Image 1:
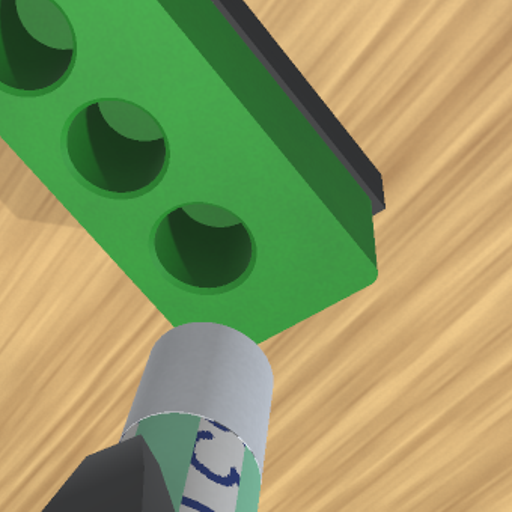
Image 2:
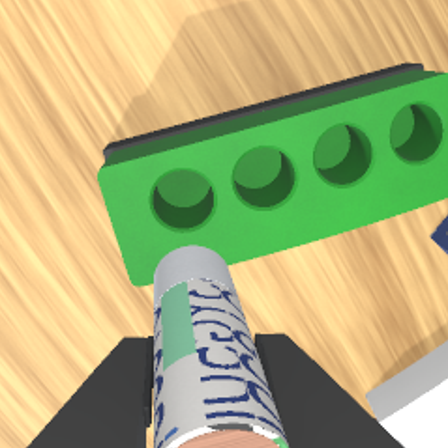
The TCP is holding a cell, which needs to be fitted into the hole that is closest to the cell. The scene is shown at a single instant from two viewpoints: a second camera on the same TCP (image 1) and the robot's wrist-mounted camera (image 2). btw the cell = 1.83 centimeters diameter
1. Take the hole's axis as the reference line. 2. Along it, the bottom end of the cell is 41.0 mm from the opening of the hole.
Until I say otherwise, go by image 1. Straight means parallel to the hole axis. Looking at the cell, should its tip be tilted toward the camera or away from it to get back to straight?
toward

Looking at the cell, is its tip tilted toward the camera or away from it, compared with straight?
away

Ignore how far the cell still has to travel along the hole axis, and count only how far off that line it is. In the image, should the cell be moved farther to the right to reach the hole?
No

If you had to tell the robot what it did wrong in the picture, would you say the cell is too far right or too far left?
I'd say it's too far right.

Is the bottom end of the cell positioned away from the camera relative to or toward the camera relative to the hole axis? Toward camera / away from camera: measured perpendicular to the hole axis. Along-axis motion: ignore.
Toward

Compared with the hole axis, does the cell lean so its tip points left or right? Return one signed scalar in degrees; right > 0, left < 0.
2

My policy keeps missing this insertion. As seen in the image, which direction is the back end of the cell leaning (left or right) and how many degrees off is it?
Left, 2 degrees
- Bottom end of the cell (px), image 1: (209, 373)
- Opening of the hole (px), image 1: (201, 249)
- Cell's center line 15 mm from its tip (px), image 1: (192, 446)
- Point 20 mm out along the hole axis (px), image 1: (186, 311)
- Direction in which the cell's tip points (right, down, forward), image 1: [0.23, -0.38, 0.89]
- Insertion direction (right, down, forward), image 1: [0.21, -0.43, 0.88]
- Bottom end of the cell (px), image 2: (191, 280)
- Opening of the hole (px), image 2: (183, 200)
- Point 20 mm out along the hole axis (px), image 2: (183, 220)
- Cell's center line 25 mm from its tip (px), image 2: (200, 331)
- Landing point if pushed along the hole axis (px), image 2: (189, 226)
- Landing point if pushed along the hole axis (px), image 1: (237, 229)

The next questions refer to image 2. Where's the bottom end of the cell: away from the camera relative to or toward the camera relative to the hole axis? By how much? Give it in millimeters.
Away, 8.3 mm

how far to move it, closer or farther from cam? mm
closer, 8.3 mm
